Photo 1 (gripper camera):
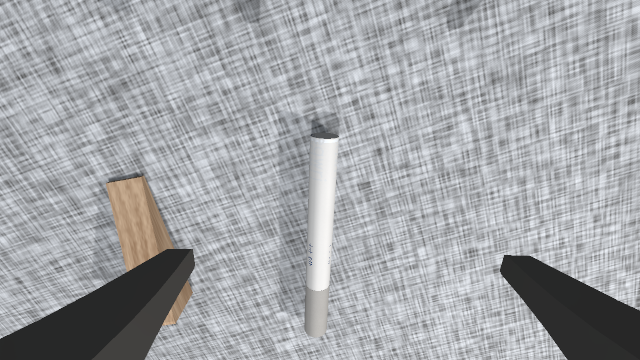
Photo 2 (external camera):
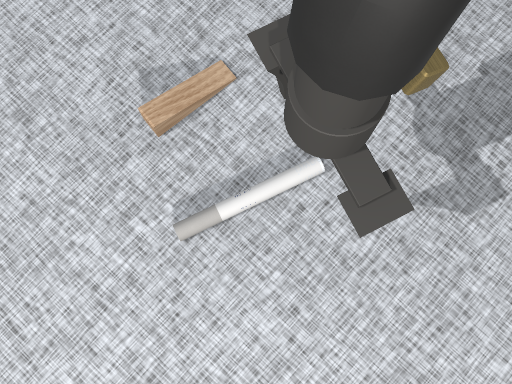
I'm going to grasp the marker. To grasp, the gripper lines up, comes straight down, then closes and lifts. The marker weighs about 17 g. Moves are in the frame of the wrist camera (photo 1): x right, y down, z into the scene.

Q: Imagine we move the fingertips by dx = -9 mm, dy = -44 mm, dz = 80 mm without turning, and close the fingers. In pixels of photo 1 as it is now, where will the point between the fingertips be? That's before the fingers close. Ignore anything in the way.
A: [318, 143]

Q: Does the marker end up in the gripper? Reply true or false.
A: true

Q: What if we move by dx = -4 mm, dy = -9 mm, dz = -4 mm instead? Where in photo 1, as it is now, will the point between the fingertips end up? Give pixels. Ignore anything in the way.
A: [334, 230]
